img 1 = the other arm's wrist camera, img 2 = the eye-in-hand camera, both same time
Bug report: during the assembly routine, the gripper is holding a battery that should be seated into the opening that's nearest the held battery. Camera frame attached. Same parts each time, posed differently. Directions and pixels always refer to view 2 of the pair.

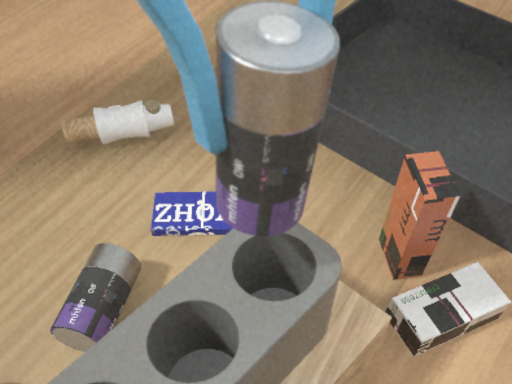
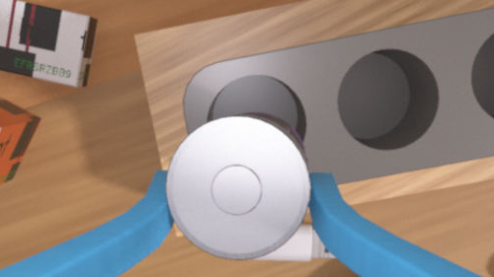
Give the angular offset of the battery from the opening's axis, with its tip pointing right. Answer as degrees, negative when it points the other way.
4

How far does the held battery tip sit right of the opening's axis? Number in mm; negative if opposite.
-0.6

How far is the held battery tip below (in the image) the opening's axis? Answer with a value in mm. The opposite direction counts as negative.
8.2

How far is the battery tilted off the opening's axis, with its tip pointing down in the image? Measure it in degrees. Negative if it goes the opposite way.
2
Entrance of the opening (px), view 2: (256, 125)
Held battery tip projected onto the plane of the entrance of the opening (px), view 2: (254, 154)
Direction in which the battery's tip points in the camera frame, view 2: [0.10, -0.14, 0.98]

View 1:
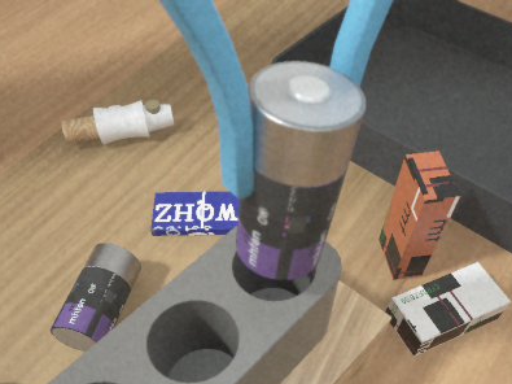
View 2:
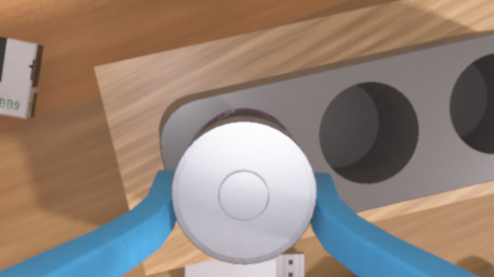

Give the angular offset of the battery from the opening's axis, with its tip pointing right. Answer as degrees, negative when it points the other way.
7

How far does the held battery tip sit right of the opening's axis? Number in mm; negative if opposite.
0.2

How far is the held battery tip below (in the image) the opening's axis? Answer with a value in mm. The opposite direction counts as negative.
-2.4
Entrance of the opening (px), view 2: (237, 163)
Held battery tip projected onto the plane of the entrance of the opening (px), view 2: (238, 154)
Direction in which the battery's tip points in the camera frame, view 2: [0.03, -0.18, 0.98]

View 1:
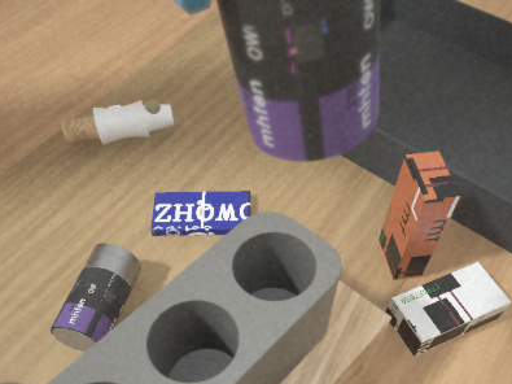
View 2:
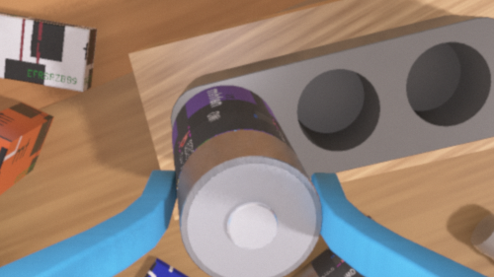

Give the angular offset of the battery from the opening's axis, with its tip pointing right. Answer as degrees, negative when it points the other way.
-8

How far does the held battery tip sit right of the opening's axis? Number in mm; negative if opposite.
0.0

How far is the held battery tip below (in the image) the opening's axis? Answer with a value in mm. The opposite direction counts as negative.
-11.9

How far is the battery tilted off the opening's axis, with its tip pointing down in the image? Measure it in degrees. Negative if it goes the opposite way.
-8
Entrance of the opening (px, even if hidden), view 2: (231, 136)
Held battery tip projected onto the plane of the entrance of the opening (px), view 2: (232, 100)
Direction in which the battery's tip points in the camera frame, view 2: [-0.10, -0.40, 0.91]
